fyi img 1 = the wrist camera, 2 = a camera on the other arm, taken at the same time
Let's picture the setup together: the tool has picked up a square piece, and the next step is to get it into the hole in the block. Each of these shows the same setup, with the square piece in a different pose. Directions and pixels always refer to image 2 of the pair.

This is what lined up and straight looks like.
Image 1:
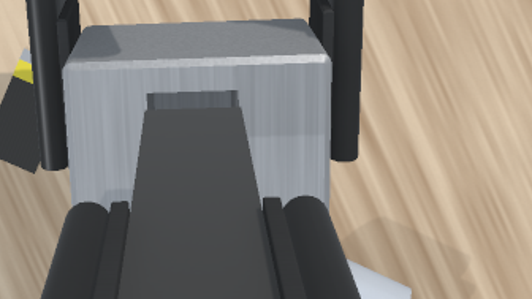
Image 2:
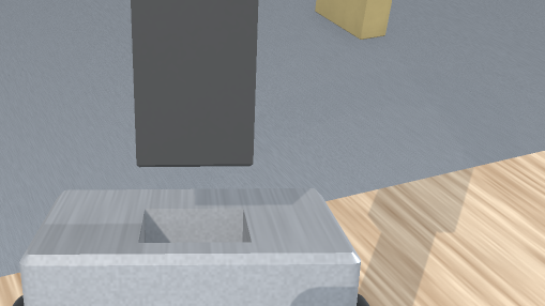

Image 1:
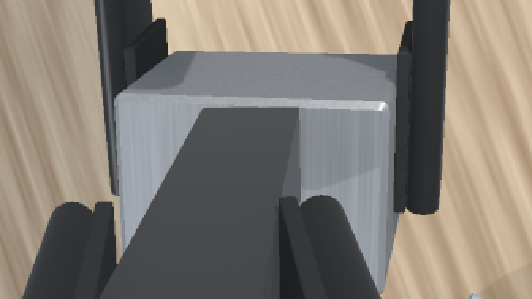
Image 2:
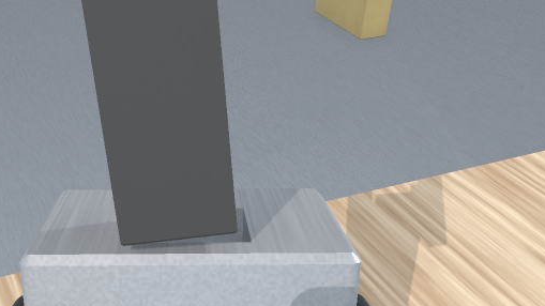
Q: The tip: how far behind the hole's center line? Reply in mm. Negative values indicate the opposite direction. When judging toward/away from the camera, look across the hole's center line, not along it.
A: -5.3
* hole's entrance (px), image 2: (194, 224)

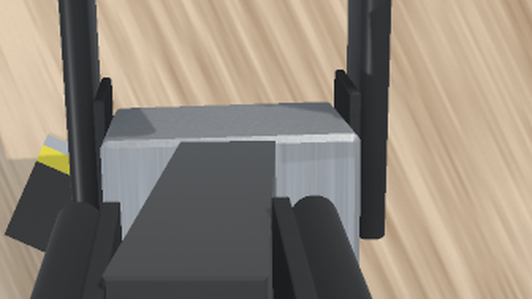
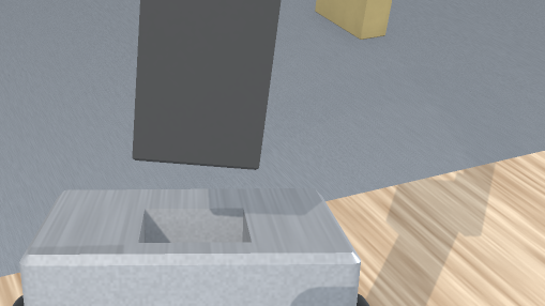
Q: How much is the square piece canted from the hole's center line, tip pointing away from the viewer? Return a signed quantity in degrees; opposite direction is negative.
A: 2
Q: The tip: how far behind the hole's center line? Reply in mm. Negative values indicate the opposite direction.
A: -8.3
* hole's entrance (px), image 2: (194, 224)
